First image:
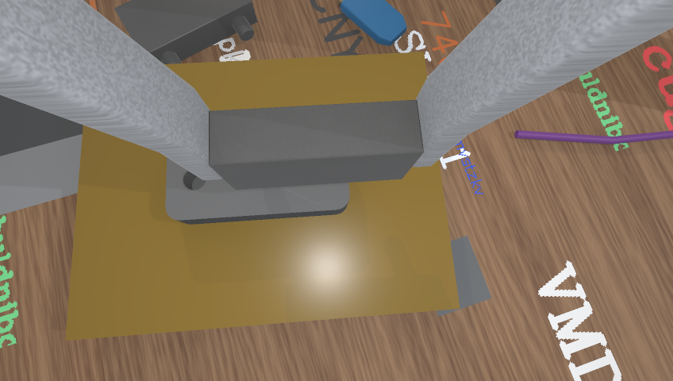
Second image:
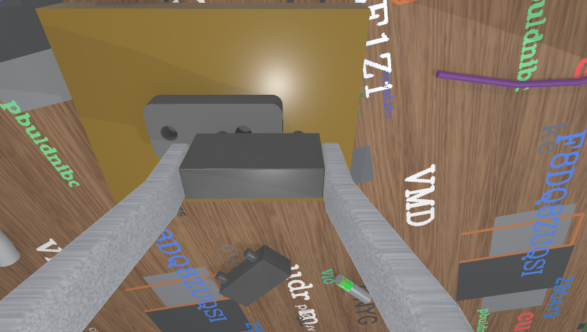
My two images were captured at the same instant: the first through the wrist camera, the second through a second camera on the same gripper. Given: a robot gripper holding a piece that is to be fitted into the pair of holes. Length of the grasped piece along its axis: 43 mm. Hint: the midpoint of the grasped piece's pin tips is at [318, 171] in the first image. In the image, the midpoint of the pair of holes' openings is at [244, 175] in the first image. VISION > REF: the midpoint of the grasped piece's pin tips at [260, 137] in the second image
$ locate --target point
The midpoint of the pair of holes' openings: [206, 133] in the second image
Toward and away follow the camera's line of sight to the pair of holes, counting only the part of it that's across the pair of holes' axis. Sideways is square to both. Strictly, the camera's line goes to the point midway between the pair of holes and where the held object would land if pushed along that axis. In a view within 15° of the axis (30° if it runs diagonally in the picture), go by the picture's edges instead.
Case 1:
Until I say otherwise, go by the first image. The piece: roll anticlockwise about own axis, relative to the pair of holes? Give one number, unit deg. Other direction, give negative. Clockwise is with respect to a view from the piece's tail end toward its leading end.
0.0

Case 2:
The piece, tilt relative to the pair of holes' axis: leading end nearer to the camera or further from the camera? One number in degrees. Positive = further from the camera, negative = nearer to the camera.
0.0

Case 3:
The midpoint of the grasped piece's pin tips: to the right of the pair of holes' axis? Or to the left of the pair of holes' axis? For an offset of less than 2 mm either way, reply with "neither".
right

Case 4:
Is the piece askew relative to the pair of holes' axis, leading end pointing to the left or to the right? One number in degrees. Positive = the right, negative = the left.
0.0
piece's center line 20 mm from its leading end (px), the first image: [317, 155]
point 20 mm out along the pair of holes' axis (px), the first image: [233, 161]
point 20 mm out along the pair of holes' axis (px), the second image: [197, 152]
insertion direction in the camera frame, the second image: [-0.01, -0.56, 0.83]
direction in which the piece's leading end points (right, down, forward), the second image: [-0.01, -0.56, 0.83]
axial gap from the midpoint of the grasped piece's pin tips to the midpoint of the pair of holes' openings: 2.7 mm
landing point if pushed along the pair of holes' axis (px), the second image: [260, 134]
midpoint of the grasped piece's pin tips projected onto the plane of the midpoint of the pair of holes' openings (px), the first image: [318, 172]
